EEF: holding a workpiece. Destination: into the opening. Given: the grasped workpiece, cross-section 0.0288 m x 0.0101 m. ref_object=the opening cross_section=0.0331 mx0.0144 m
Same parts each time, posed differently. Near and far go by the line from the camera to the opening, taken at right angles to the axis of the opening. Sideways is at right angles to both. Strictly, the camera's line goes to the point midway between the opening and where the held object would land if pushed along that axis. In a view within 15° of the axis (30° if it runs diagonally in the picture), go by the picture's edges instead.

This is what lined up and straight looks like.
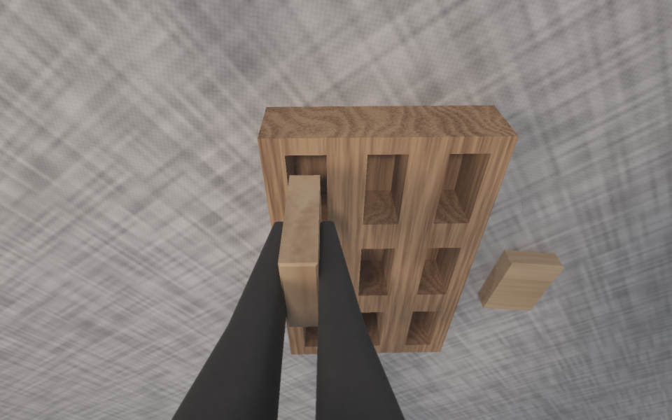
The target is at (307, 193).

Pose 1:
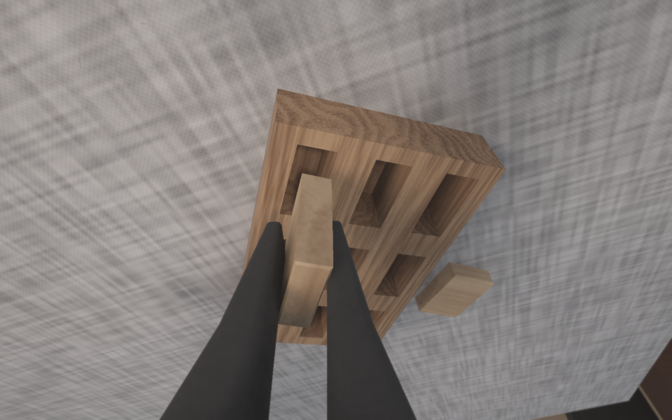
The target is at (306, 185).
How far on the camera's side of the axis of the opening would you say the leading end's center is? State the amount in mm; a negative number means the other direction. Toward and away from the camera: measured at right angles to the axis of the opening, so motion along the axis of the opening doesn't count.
-2.8

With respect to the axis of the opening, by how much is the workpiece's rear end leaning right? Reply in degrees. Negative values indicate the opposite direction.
-4

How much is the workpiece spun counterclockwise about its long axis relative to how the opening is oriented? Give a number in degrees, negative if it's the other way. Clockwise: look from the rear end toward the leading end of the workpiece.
+1

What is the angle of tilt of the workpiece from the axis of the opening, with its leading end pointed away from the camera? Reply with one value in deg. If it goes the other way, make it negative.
+3
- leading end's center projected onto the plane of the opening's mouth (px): (307, 190)

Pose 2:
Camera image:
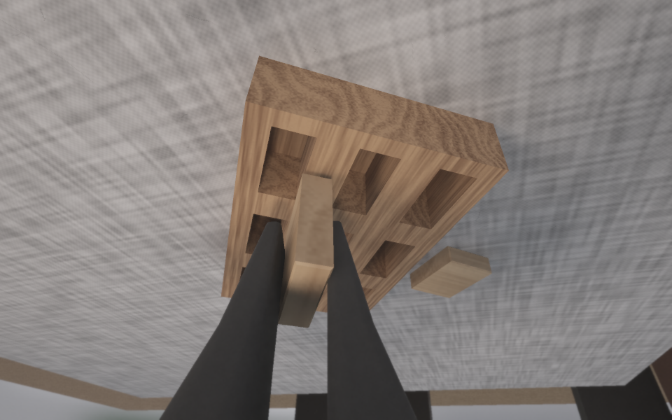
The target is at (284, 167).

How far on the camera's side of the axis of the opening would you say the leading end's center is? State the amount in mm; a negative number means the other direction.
-11.1

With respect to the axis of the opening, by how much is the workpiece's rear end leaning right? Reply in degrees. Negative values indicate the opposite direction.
+1

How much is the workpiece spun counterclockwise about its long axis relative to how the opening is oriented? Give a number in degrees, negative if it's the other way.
+1

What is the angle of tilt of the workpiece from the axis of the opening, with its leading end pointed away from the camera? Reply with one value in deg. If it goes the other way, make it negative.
+12
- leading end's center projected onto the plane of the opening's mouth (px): (309, 191)

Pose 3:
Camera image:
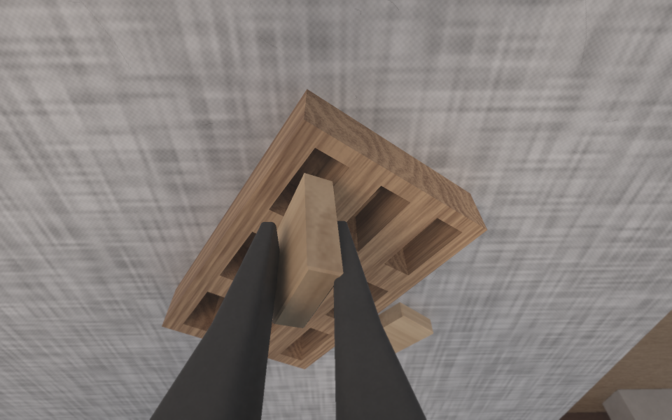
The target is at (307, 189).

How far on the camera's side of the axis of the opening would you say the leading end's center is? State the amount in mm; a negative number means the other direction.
-2.0

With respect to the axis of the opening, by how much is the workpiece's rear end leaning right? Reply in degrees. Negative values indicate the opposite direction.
+4

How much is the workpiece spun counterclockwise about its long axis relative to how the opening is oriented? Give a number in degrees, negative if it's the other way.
+11

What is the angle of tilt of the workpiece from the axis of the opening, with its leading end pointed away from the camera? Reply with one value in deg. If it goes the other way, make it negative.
-2
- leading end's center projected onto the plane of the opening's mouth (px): (304, 193)

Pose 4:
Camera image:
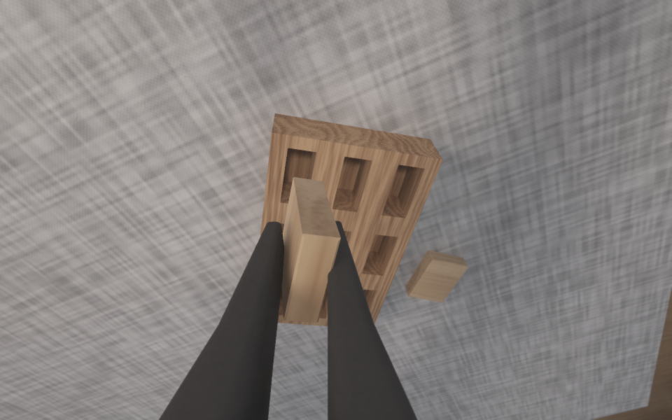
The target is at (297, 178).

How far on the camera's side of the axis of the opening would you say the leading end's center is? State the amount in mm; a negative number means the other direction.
+19.4

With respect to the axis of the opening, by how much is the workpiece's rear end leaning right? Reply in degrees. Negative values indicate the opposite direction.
+5

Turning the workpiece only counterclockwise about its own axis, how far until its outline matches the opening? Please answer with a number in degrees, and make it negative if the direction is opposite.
+3

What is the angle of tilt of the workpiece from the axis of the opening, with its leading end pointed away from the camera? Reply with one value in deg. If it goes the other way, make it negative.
+9
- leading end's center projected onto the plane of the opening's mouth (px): (301, 144)

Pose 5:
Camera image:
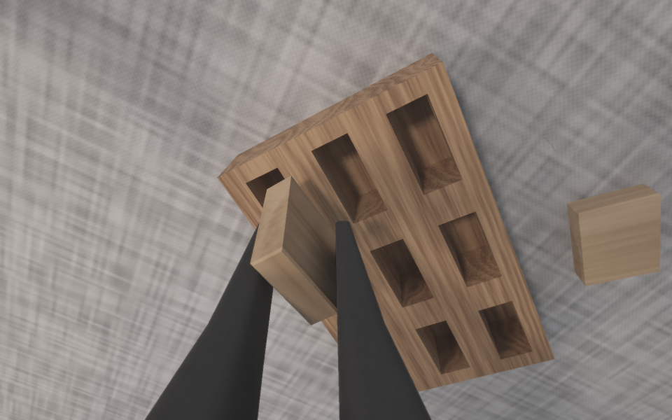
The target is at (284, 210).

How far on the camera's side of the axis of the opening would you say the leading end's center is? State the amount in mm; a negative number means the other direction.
+7.3

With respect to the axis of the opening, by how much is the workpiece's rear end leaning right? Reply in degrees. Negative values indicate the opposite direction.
+9

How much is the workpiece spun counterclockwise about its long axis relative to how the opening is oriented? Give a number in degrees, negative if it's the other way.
+3

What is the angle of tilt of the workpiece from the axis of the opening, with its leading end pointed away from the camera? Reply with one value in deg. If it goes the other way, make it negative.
-1
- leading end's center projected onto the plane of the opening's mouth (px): (305, 201)

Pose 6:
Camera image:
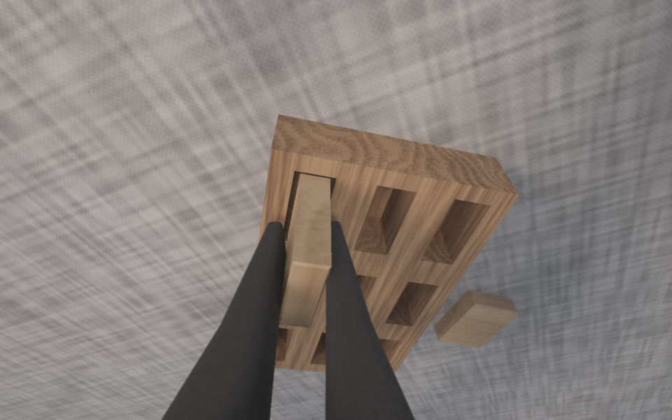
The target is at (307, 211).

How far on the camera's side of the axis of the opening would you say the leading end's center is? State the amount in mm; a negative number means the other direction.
+2.1

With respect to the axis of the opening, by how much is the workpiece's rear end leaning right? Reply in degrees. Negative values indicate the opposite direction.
0

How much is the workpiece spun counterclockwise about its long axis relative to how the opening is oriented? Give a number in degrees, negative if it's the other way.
0

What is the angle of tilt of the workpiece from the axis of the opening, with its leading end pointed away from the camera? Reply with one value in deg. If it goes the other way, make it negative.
0
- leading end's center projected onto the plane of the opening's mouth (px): (307, 206)

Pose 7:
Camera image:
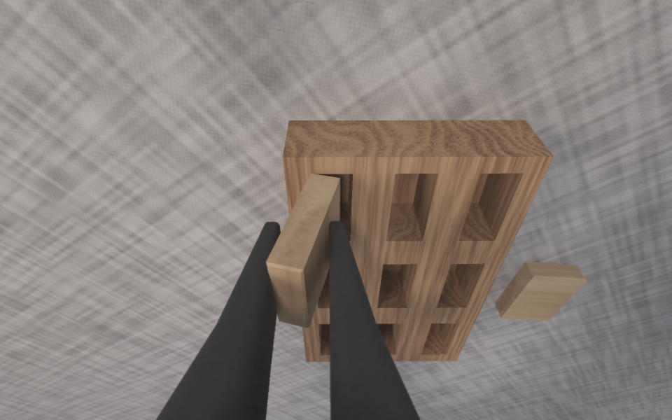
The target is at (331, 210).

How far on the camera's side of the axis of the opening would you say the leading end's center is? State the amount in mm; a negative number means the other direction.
+3.3

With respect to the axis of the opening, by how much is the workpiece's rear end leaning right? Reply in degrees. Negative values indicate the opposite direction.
-15

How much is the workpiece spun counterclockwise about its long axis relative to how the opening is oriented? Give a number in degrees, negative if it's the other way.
0

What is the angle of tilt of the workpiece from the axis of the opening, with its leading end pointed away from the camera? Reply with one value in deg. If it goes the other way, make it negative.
-1
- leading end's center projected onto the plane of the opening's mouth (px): (326, 203)
